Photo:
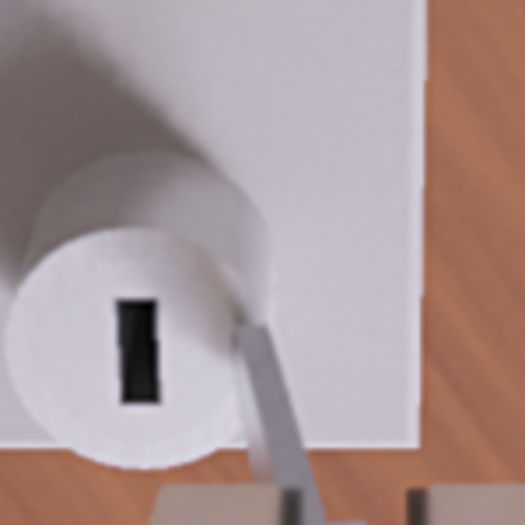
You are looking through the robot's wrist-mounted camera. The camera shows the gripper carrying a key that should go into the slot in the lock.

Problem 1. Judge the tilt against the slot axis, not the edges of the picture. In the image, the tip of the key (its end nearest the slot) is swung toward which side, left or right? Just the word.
left

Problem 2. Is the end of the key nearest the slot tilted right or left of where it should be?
left

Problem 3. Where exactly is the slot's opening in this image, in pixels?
(138, 351)

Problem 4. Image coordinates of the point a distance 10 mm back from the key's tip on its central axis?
(267, 428)

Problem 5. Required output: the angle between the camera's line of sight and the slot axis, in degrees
27

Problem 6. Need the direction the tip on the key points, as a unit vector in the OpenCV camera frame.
[-0.15, -0.51, 0.85]

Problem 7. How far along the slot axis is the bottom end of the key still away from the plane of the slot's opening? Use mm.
0.3 mm

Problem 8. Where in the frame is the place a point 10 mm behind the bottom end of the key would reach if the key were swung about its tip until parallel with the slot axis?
(242, 429)

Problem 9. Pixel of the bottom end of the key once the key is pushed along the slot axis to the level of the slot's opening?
(248, 353)
